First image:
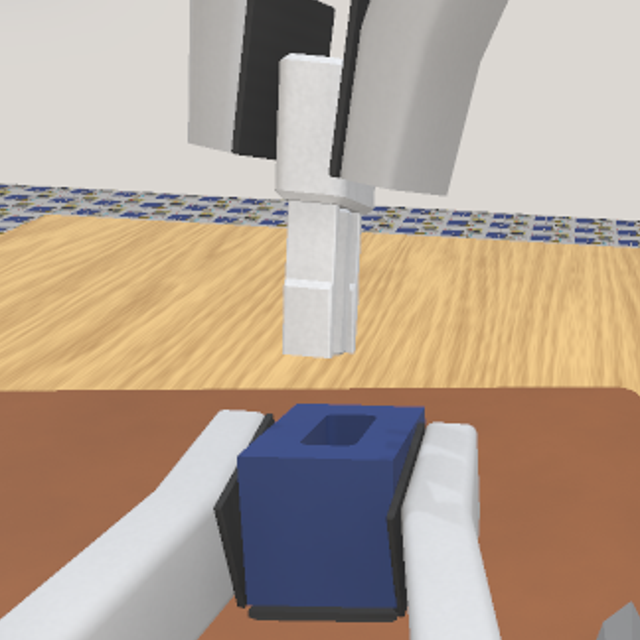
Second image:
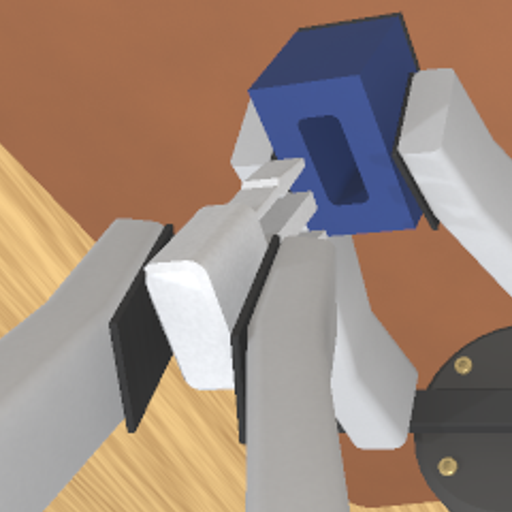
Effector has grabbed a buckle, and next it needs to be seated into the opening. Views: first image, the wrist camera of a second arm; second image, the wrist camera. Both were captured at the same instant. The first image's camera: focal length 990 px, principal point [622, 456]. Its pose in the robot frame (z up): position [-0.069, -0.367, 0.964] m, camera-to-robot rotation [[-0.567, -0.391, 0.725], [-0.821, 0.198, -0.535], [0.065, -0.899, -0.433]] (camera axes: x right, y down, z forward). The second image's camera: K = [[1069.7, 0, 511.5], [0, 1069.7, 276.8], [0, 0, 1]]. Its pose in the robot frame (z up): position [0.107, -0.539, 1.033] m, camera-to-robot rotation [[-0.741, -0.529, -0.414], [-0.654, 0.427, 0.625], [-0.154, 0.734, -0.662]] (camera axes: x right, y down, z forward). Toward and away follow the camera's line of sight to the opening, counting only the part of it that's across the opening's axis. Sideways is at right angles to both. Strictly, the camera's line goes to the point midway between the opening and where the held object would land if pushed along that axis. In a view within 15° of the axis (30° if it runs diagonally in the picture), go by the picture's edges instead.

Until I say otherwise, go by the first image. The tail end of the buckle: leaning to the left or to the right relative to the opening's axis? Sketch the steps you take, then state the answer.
Tip at [320, 353]
30 mm back along its center line: [330, 142]
If it were straight, that would be at [310, 138]
The difference has a component of 19.0 px to the right
At about 7.49 px/mm, that's 19.0 / 7.49 = 2.5 mm
Its tail end leans asin(2.5 / 30) = 5° that way, so its tip points to the left
=> Right
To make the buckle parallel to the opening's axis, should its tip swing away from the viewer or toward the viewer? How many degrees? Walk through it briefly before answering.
If it were straight, the buckle would be seen about 79° from end-on
It's seen about 86° from end-on
Its tail end leans 86 - 79 = 7° away from the viewer, so its tip points toward the viewer
=> Away, 7°
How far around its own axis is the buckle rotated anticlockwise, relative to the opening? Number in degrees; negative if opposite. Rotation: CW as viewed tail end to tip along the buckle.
-2
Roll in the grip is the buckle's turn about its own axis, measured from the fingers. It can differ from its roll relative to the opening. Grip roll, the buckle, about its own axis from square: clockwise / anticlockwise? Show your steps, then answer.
Across its tip, its midline runs from [297, 351] to [343, 355]
Square in the fingers, that would run from [300, 351] to [340, 355]
So it's rolled about 17° anticlockwise
=> Anticlockwise
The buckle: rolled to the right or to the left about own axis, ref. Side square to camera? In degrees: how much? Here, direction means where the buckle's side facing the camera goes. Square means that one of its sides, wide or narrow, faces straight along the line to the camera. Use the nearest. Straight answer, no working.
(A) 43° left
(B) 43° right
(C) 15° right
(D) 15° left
D
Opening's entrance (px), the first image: [340, 429]
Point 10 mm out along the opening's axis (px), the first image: [337, 363]
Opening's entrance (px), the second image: [333, 161]
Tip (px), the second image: [297, 200]
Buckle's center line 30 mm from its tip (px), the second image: [221, 294]
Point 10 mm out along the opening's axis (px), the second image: [313, 194]
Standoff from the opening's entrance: 11.4 mm
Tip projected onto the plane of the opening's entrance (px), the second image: [321, 163]
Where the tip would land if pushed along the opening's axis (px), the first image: [323, 428]
